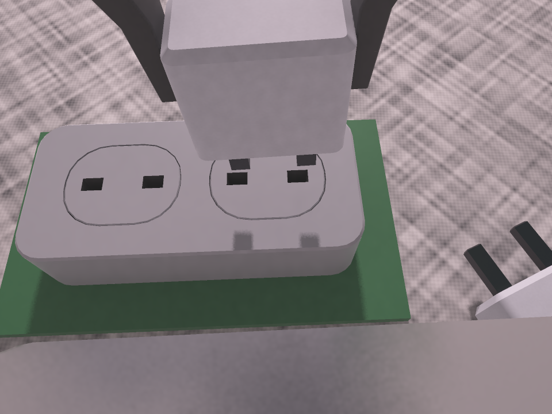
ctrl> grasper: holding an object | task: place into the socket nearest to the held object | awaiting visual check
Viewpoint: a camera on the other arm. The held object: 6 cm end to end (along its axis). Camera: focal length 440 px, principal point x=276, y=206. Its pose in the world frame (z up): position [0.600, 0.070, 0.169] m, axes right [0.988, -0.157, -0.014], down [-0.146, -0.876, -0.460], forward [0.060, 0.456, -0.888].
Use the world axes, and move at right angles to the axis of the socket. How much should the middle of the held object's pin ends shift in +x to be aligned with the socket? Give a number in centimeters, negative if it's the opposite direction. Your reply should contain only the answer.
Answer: -0.22
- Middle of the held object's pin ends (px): x=273, y=163
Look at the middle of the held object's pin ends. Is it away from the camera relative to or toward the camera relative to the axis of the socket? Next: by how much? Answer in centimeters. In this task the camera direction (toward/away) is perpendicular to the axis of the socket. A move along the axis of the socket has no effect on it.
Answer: Toward, 0.17 cm
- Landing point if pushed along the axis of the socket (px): x=274, y=181
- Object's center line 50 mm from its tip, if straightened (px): x=269, y=48
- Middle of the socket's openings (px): x=267, y=177
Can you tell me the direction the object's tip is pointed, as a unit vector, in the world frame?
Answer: [0.04, -0.01, -1.00]
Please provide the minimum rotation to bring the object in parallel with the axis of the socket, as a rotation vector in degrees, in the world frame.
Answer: [0, 2, 0]
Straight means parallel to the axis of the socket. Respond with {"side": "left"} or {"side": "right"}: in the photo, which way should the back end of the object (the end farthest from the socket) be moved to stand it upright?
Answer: {"side": "right"}
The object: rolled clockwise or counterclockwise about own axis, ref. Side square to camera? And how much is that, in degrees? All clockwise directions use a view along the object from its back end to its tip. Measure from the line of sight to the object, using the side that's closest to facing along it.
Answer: Clockwise, 4°
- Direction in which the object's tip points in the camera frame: [0.06, 0.46, 0.89]
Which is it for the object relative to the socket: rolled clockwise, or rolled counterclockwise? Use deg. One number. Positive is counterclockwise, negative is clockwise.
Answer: 0
